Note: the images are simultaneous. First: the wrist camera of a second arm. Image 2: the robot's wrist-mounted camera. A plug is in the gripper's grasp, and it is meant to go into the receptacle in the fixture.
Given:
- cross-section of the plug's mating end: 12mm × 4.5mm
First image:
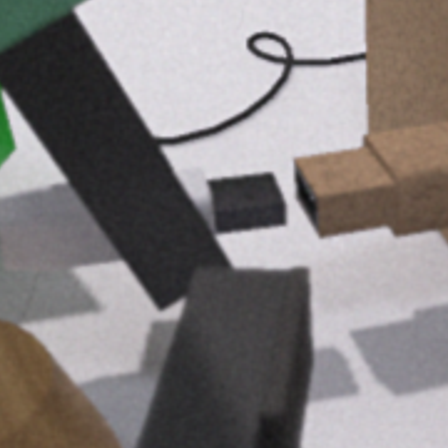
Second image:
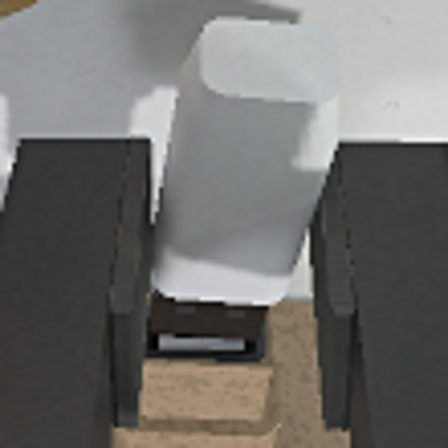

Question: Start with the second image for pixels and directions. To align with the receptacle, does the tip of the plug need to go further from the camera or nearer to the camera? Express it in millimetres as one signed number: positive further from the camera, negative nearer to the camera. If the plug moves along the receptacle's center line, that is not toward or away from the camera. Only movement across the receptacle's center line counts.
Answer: 1
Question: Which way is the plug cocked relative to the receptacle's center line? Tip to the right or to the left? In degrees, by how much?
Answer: left, 4°
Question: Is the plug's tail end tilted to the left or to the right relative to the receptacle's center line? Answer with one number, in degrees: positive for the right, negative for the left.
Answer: 4
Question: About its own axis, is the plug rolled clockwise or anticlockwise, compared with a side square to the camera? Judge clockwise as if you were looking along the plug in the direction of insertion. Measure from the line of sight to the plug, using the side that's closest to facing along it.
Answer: anticlockwise
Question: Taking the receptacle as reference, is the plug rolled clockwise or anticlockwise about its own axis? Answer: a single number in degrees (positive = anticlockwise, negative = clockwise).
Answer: 0
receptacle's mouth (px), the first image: (306, 197)
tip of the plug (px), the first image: (280, 198)
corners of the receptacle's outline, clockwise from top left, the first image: (295, 169), (315, 201), (317, 226), (297, 194)
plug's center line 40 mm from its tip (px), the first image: (32, 229)
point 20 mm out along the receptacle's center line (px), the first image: (188, 217)
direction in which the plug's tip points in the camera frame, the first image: [0.96, -0.14, 0.24]
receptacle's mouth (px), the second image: (202, 332)
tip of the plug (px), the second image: (204, 318)
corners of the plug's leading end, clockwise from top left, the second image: (150, 296), (258, 305), (259, 341), (148, 332)
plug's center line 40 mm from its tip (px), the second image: (262, 93)
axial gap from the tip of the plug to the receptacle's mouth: 4 mm
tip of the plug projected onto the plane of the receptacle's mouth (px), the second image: (202, 338)
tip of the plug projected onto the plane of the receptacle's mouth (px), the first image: (306, 193)
